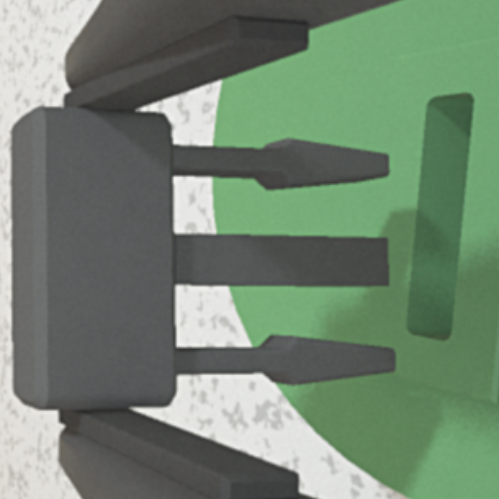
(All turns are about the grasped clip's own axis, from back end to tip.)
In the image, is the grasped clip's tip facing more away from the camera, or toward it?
away
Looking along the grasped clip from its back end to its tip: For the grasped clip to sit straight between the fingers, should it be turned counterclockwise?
no
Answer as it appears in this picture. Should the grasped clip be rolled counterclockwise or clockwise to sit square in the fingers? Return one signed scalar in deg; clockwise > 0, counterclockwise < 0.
4
